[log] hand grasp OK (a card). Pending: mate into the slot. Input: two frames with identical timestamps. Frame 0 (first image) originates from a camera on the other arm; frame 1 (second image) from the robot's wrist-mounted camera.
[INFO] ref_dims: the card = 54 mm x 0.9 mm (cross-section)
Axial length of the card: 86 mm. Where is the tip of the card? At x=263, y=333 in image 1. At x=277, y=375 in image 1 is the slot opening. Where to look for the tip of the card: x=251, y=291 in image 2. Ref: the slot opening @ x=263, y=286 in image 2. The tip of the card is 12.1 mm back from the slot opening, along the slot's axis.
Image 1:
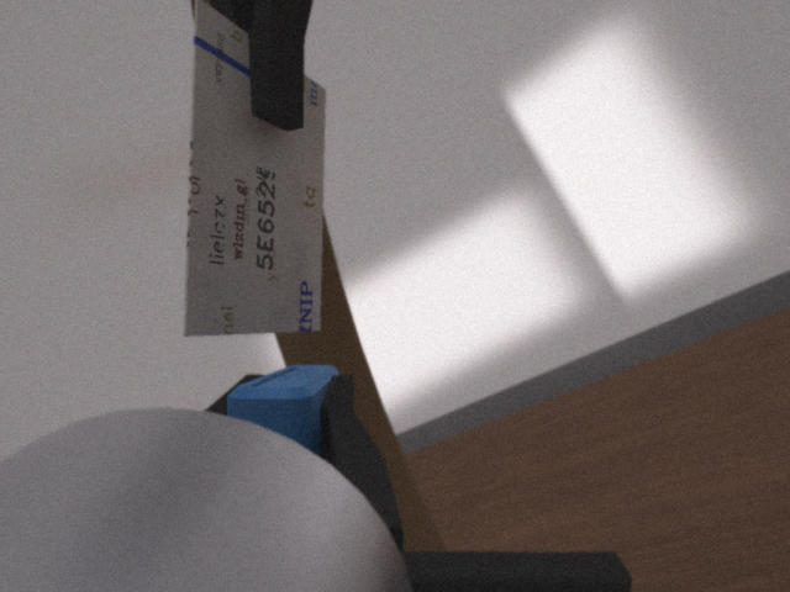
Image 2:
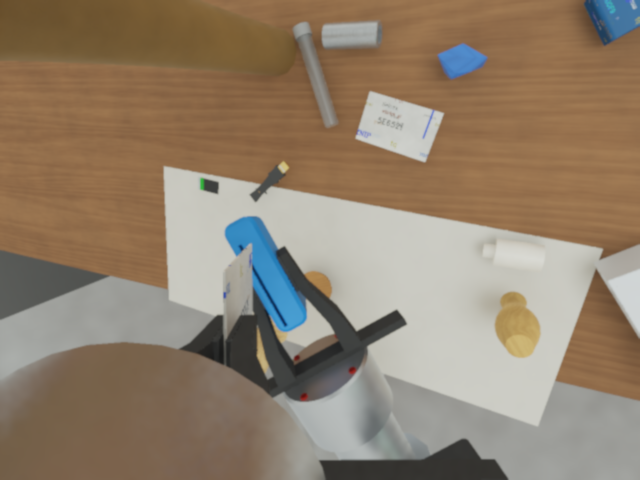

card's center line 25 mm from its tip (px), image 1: x=265, y=249
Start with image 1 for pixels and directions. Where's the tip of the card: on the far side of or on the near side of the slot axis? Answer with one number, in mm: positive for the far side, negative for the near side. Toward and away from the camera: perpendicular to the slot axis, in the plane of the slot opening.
3
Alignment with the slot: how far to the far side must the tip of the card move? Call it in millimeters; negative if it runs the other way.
-3
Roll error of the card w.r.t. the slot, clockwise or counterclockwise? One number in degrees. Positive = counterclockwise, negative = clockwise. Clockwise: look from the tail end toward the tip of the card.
-29
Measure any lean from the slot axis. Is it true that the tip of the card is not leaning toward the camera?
Yes
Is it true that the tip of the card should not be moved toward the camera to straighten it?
No
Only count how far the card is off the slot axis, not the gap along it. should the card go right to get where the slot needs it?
yes
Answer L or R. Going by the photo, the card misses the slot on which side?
L
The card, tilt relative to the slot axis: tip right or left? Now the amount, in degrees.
0°
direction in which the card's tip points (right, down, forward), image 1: [-0.02, 1.00, -0.04]
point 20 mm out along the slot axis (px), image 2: x=259, y=293
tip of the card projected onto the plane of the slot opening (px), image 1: x=262, y=374
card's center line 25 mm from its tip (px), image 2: x=246, y=303
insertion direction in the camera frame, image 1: [-0.01, 1.00, -0.07]
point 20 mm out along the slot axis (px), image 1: x=279, y=306
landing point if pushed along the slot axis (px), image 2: x=254, y=287
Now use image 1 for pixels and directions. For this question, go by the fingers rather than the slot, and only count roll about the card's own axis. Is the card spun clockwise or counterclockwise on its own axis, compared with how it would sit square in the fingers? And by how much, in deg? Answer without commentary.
0°
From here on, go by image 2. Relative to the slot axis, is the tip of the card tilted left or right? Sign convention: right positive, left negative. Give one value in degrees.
-2
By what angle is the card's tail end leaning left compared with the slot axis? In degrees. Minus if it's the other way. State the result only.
-2
